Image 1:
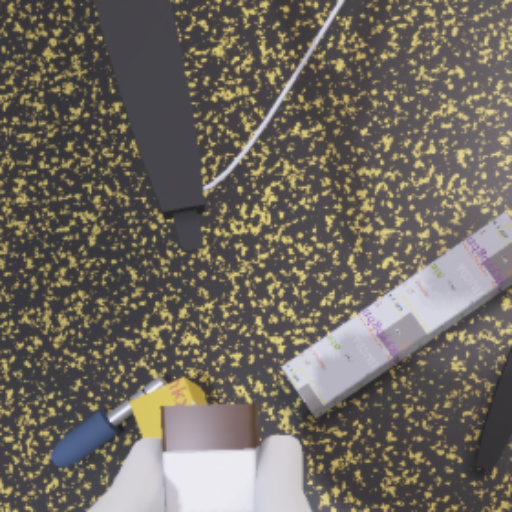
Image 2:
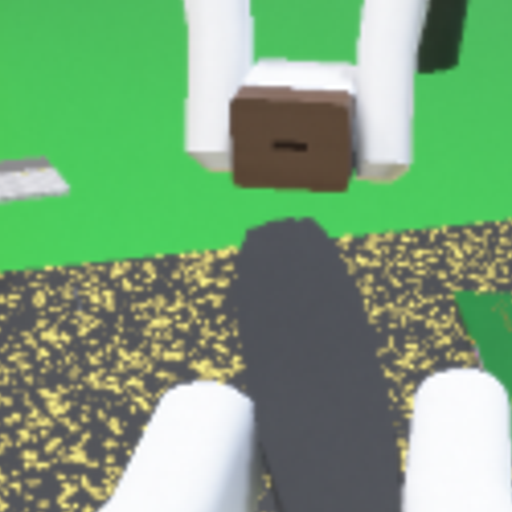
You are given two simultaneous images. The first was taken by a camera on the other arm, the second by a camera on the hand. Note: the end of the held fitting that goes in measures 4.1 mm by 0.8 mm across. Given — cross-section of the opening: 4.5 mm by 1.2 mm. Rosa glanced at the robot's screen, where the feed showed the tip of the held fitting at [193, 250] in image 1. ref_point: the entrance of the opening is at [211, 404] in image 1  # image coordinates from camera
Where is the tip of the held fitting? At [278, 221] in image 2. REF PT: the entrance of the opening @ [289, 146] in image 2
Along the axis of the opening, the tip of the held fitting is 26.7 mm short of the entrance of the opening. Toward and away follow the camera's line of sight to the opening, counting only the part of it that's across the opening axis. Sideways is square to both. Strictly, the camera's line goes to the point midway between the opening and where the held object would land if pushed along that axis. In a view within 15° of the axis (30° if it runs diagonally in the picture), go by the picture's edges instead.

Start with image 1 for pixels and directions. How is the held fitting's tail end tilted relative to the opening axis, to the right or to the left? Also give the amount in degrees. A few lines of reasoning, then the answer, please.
Leading end at [193, 250]
30 mm back along its center line: [149, 72]
If it were straight, that would be at [186, 67]
The difference has a component of 37.7 px to the left
At about 6.07 px/mm, that's 37.7 / 6.07 = 6.2 mm
Its tail end leans asin(6.2 / 30) = 12° that way, so its leading end points to the right
Answer: 12° left
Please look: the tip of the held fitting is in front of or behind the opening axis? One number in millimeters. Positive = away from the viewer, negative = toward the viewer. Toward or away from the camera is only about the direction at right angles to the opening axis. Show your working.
Image 1: leading end at [193, 250], opening at [211, 404]
Image 2: leading end at [278, 221], opening at [289, 146]
Let g be the gap along the axis, d the offset away from image 1's camera, and s the offset to the right in image 1
s ≈ -2.0 mm
In image 1 it looks 26.7 mm out along the axis: 1.0 g = 26.7
In image 2 it looks 8.4 mm out along the axis: 0.3 g + 0.79 d + 0.54 s = 8.4
Solving: g = 26.7 mm, d = 1.9 mm
Answer: 1.9
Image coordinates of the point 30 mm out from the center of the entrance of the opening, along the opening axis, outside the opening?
[204, 228]
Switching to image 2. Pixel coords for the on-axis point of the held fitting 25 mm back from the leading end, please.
[297, 300]
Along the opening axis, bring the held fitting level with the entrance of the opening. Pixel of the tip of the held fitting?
[306, 157]
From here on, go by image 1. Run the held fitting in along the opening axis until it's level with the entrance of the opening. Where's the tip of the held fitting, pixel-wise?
[200, 404]
